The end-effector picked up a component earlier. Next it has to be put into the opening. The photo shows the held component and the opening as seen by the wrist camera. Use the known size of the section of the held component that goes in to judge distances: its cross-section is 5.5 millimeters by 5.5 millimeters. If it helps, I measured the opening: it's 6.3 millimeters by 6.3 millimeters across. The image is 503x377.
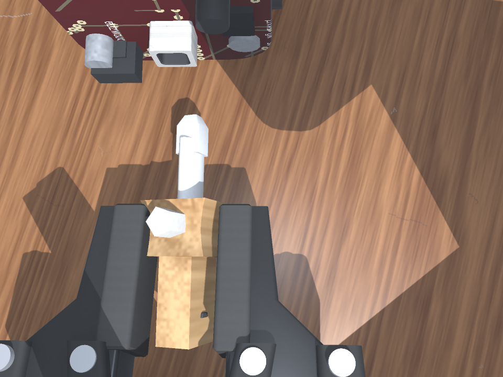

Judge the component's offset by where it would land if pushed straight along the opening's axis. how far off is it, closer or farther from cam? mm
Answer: farther, 2 mm

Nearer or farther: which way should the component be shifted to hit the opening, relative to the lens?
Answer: Nearer

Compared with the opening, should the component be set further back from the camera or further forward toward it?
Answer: Further forward

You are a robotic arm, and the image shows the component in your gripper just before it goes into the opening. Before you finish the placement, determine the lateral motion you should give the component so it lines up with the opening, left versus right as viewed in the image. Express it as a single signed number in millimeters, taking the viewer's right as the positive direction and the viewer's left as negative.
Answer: -5 mm
